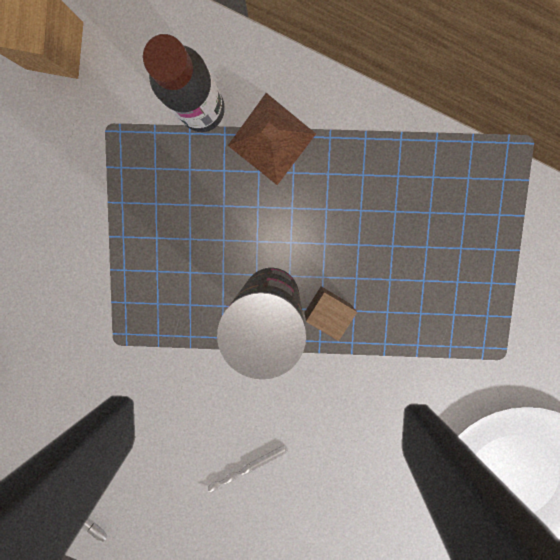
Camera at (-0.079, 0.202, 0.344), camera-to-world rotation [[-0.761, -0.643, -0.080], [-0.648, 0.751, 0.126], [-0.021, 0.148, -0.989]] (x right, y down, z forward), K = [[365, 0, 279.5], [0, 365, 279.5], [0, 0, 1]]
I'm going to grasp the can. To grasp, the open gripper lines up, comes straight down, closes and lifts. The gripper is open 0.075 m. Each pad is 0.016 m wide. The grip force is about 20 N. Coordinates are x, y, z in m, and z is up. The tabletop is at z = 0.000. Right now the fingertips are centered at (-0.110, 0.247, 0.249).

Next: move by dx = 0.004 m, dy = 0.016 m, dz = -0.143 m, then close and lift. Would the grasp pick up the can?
Yes.
